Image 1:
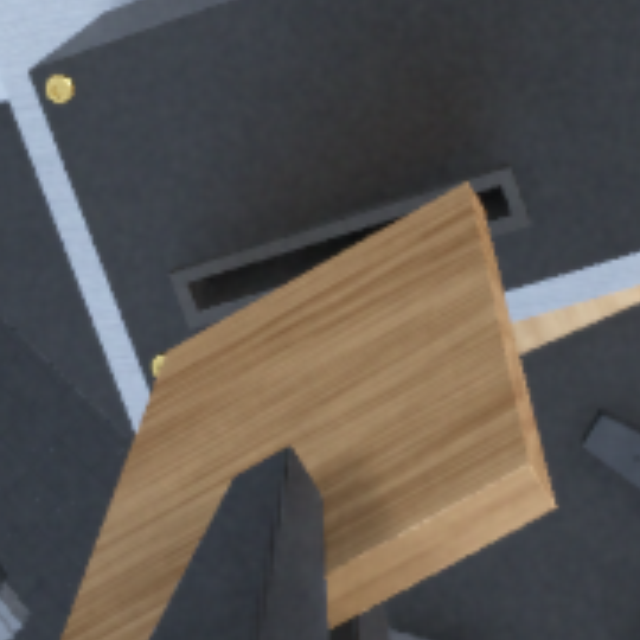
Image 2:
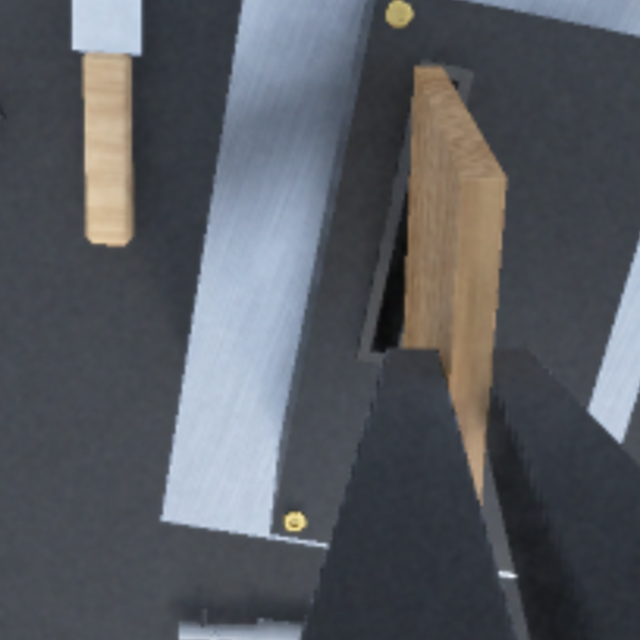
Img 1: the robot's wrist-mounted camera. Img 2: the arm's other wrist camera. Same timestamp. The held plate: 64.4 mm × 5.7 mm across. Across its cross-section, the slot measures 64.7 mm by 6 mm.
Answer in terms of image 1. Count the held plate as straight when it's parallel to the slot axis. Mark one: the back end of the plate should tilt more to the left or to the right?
left
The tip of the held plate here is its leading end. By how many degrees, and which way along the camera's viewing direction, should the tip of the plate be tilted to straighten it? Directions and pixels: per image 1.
3° toward the camera
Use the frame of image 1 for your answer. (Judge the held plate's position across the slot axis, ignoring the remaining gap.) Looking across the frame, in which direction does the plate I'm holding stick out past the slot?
To the left.
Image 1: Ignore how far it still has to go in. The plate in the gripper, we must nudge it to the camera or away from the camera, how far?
To the camera, 1.5 mm.
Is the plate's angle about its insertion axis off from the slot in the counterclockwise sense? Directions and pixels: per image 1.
Yes.
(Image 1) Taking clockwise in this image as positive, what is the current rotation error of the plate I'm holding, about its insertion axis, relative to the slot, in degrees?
-10°
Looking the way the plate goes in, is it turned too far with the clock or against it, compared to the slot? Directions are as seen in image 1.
Against it
